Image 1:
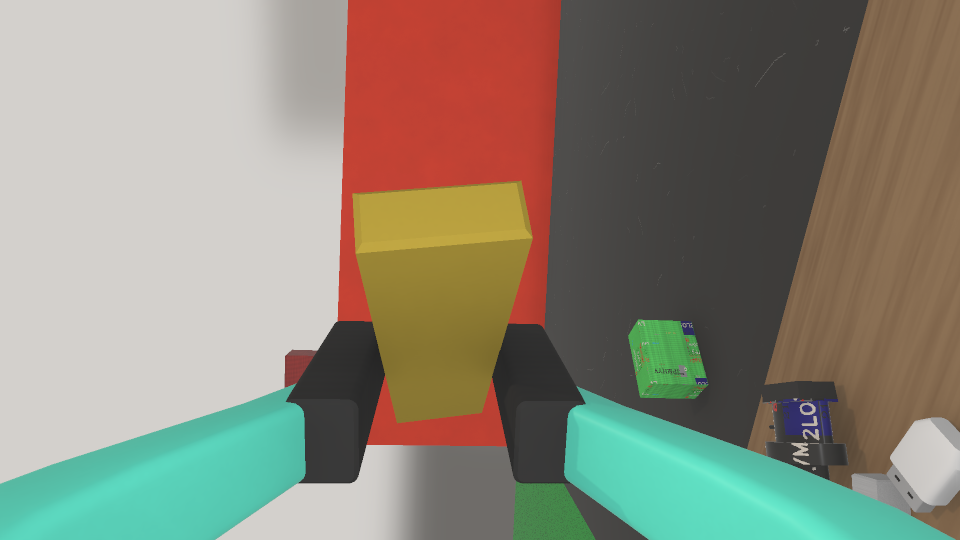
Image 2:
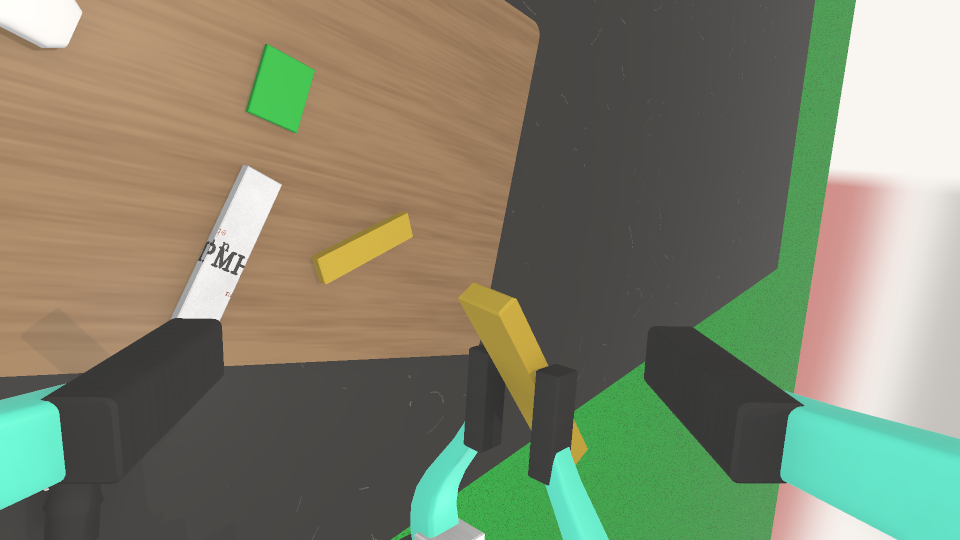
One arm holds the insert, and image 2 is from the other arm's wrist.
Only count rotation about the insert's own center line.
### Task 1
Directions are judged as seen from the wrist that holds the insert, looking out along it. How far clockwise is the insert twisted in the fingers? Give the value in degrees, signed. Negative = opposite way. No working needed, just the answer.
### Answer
-7

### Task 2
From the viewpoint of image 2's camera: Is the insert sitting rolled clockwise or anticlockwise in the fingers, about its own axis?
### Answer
clockwise

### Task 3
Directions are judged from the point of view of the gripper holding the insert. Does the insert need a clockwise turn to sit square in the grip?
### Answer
yes

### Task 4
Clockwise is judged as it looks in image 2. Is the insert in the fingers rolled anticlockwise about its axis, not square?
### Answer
no
